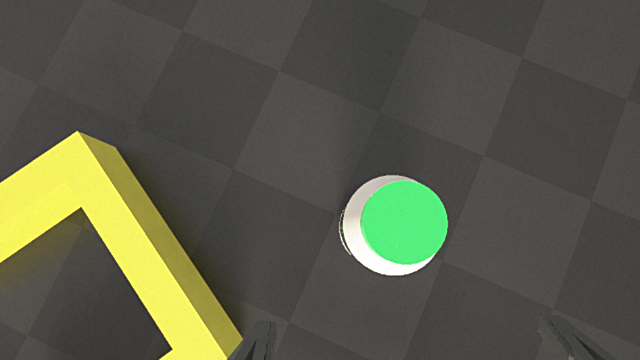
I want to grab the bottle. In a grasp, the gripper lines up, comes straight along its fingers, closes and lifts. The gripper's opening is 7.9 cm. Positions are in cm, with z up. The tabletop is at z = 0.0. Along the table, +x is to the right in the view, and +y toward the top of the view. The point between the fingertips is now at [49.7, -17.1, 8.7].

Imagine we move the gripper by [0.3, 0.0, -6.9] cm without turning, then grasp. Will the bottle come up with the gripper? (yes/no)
no

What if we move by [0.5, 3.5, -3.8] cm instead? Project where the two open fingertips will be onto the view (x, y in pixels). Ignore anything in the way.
[301, 217] and [497, 212]

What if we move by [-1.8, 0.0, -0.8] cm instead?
[225, 322] and [470, 317]

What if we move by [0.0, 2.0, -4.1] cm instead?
[289, 254] and [483, 250]
